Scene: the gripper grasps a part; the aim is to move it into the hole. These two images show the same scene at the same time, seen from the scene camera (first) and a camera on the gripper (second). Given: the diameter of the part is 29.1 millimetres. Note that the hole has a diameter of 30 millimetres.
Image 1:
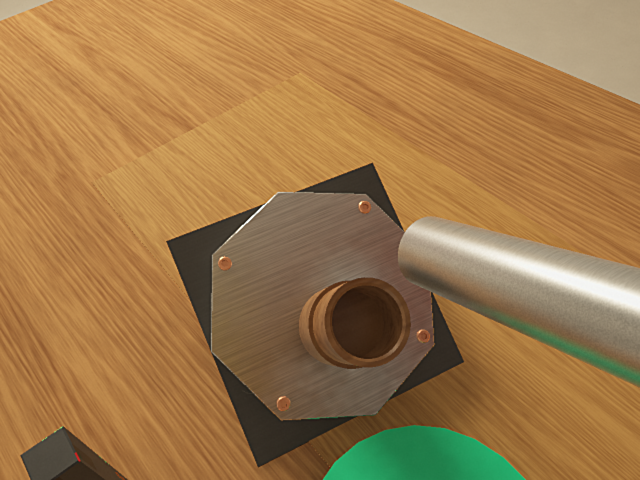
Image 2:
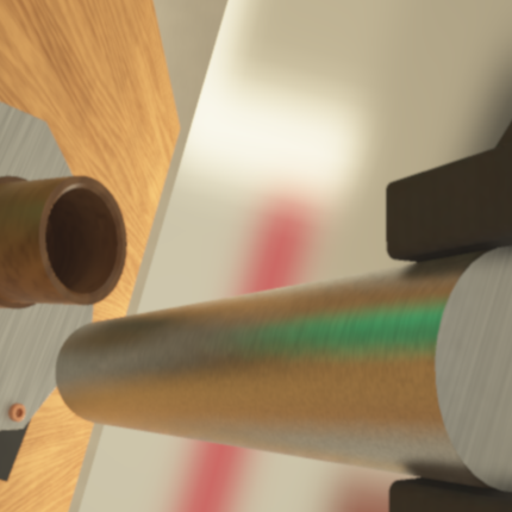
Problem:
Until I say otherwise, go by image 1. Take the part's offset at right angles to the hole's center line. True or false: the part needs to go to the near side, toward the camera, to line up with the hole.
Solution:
True
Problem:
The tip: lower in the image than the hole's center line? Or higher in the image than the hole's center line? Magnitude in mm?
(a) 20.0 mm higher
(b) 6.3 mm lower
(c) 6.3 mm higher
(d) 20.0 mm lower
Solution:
a
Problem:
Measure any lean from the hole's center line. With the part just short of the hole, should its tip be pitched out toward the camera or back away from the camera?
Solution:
Back away from the camera
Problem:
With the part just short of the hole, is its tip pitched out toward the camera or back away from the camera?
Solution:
Out toward the camera
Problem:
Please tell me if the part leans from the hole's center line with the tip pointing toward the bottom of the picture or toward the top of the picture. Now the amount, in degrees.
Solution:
25 degrees up
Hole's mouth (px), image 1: (368, 321)
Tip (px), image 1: (427, 251)
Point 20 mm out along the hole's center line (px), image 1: (382, 319)
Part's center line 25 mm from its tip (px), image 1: (468, 265)
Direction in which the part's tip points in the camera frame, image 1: [-0.43, -0.20, 0.88]
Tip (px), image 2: (104, 372)
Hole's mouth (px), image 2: (86, 241)
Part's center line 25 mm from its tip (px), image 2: (143, 372)
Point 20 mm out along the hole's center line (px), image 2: (141, 239)
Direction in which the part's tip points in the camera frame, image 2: [-0.49, 0.02, 0.87]
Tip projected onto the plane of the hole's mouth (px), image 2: (82, 369)
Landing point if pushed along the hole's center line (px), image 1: (420, 254)
